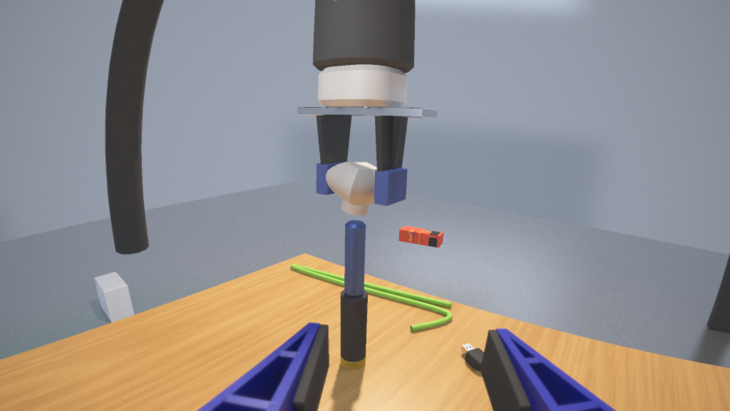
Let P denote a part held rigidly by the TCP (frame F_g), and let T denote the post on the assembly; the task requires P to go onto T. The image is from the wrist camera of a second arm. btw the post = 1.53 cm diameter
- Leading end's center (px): [354, 210]
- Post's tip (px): [355, 222]
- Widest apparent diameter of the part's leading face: 27 px
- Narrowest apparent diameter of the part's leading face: 9 px
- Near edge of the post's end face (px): [355, 224]
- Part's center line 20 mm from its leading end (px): [359, 184]
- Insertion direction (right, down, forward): [-0.03, 0.97, 0.24]
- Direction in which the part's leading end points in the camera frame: [-0.19, 0.92, 0.33]
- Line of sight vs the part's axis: 69 degrees
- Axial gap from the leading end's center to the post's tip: 7.9 mm
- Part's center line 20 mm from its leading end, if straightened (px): [354, 183]
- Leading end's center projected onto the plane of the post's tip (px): [354, 220]

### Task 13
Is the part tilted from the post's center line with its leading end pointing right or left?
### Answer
Left

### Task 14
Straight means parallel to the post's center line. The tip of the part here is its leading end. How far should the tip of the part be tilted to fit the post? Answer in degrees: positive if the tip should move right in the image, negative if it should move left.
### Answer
+9°

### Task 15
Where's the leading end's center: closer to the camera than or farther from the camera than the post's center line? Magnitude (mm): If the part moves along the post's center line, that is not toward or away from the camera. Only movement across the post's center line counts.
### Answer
Unclear from this view: probably between 1.0 mm closer and 10.0 mm farther. I'd look again from closer, or from another side.

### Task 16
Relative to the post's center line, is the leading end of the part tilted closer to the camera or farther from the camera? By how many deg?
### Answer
6 degrees farther

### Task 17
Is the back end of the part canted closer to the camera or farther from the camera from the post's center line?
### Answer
Closer
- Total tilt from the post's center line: 11 degrees
